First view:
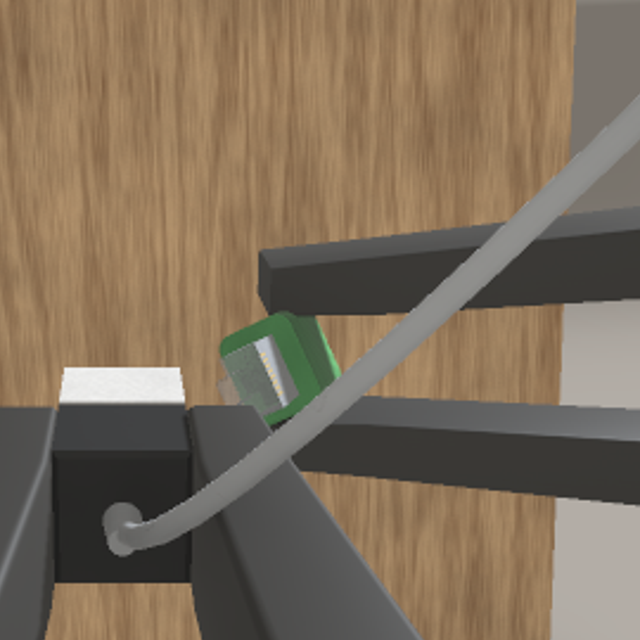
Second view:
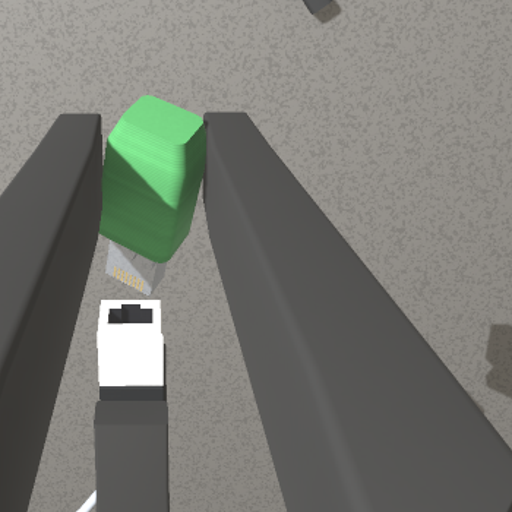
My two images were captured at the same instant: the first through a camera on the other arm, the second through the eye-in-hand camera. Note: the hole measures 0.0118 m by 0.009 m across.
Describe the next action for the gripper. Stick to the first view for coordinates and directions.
Swing the grasped part's back end 17 degrees left and 12 degrees towards the camera, pivoting on its leading end. Roll it 27 degrees counterclockwise, as seen from its back end. Shift the grasped part 20.3 mm left and 5.7 mm towards the camera. Then slide it straight in.
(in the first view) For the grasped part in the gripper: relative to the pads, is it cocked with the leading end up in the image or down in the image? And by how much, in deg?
8 degrees up
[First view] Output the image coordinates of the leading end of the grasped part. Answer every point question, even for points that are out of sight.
(250, 383)
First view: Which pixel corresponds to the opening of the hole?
(122, 423)
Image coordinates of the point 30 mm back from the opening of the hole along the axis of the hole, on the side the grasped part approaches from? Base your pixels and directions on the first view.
(122, 364)
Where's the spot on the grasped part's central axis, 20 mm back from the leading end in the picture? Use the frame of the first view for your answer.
(274, 368)
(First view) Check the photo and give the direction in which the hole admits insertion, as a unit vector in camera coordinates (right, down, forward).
[0.00, 0.33, -0.94]
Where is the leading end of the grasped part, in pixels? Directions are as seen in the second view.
(134, 275)
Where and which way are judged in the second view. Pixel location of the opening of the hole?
(130, 316)
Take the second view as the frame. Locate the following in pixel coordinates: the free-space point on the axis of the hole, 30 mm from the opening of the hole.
(128, 214)
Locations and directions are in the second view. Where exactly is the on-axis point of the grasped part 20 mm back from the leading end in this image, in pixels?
(145, 213)
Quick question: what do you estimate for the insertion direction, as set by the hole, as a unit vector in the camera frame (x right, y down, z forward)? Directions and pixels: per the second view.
[0.02, 0.94, 0.34]
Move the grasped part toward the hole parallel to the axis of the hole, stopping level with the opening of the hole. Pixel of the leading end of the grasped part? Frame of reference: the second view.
(136, 367)
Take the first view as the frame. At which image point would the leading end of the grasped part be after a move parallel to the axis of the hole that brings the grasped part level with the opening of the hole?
(268, 435)
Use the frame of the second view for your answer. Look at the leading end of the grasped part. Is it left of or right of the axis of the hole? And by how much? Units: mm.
1.1 mm right
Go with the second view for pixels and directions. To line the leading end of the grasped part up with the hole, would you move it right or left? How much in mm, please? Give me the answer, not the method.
1.1 mm left
